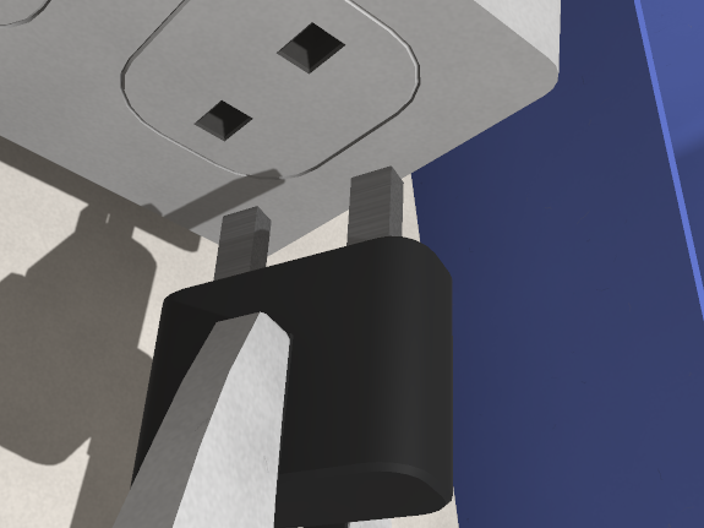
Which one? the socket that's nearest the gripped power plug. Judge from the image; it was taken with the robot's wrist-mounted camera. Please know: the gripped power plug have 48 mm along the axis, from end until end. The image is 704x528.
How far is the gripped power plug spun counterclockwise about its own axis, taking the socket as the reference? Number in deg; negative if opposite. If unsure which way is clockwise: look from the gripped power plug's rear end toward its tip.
-22.4

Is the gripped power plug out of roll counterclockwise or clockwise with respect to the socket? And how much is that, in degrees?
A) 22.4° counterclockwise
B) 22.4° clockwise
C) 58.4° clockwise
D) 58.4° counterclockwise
B

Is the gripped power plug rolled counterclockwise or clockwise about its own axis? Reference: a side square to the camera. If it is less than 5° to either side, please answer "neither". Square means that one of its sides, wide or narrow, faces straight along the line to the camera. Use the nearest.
Counterclockwise

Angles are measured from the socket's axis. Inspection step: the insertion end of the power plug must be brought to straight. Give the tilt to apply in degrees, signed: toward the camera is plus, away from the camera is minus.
3.9°

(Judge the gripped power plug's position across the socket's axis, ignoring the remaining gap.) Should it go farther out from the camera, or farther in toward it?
Farther in toward the camera, 8.3 mm.

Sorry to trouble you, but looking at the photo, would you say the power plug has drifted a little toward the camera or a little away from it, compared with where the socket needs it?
away

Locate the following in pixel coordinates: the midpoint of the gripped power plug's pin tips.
[310, 197]

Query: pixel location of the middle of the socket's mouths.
[264, 87]

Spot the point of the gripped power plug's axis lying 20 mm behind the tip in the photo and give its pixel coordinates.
[299, 313]

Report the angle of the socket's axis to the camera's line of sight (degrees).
50.2

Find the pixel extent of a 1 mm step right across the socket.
6.9

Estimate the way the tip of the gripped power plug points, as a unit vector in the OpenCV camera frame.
[0.09, -0.87, 0.49]

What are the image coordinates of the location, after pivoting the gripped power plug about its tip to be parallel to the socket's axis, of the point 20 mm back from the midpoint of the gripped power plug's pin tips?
[290, 317]

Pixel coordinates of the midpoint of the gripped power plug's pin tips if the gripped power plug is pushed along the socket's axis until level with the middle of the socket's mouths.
[320, 135]
